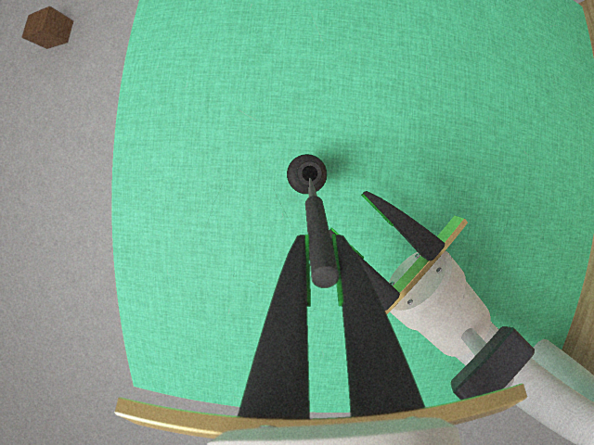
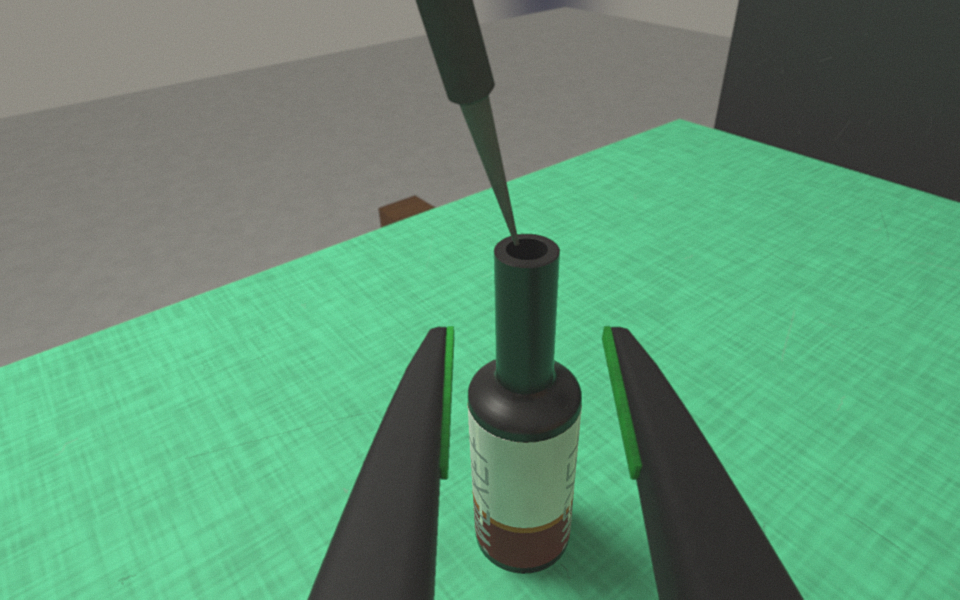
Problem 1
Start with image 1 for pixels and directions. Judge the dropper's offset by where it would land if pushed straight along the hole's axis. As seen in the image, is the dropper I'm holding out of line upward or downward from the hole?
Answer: downward
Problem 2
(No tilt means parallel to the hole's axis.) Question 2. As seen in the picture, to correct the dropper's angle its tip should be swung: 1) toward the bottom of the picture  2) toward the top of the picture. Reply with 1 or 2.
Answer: 1
